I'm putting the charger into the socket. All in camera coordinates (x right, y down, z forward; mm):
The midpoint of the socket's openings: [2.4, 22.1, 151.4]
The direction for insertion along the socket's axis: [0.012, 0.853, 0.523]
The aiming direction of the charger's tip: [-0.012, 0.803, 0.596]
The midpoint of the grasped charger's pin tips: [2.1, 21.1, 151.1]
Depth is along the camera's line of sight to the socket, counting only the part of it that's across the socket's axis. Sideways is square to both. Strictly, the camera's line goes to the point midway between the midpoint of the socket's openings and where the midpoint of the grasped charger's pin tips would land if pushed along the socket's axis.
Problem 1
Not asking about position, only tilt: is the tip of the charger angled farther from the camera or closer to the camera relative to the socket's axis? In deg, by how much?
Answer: 5° farther
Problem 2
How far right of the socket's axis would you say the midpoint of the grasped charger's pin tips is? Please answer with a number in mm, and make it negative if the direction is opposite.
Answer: -0.2
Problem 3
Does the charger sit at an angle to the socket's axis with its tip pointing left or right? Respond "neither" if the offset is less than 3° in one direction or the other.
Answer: neither
